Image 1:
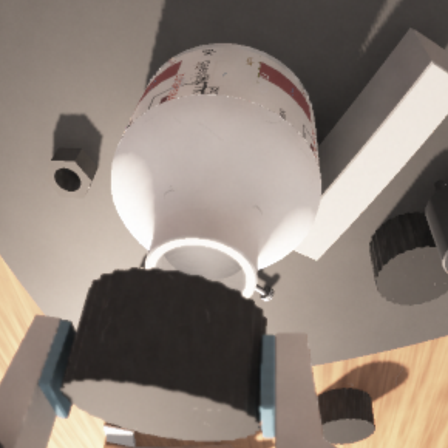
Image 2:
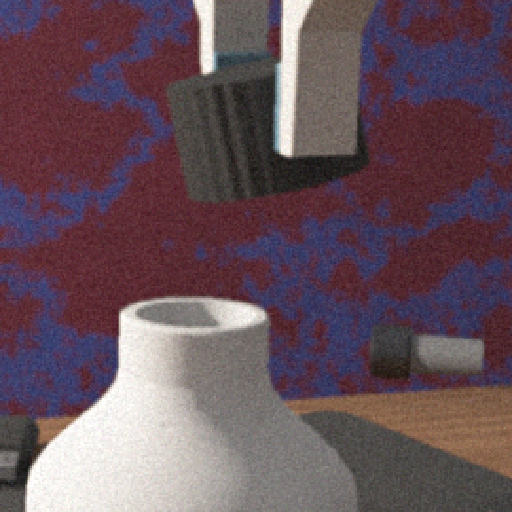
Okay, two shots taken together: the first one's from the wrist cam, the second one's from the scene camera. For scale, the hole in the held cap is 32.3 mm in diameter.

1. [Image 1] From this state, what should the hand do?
Swing the held cap's tail end 13° toward the camera, pivoting on its leading end. Shift the held cap 4.0 mm right and 17.1 mm away from the camera. Then push it straight on.
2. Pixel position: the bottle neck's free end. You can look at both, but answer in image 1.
(200, 277)
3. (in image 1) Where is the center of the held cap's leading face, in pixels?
(176, 314)
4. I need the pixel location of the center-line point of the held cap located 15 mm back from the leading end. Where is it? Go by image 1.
(165, 379)
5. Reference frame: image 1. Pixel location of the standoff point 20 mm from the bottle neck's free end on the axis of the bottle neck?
(191, 335)
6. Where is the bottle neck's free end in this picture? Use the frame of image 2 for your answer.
(195, 313)
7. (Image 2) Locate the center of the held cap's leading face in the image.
(278, 178)
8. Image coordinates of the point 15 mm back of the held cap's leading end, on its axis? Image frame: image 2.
(264, 107)
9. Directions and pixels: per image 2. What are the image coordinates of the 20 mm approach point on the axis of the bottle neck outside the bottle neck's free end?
(196, 217)
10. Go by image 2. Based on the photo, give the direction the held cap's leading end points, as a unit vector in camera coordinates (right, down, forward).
[0.21, 0.97, 0.16]
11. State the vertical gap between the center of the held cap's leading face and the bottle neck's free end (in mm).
27.6
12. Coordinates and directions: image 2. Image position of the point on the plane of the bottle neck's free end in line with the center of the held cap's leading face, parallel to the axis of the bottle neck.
(275, 309)
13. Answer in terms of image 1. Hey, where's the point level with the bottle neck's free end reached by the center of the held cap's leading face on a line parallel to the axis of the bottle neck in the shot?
(193, 230)
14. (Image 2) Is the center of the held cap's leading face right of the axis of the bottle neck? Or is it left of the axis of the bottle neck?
Right
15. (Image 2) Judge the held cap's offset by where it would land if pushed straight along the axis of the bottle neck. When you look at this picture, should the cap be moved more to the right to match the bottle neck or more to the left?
left
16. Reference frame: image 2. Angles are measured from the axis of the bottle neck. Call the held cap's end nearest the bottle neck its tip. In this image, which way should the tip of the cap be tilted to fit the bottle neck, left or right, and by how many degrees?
Left, 13 degrees
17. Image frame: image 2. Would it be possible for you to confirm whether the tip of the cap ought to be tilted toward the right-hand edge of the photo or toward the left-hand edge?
It ought to be tilted toward the left-hand edge.
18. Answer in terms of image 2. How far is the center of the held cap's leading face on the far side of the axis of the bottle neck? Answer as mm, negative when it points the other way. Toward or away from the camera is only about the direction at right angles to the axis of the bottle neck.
5.8
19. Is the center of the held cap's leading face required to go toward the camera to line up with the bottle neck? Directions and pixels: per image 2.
Yes
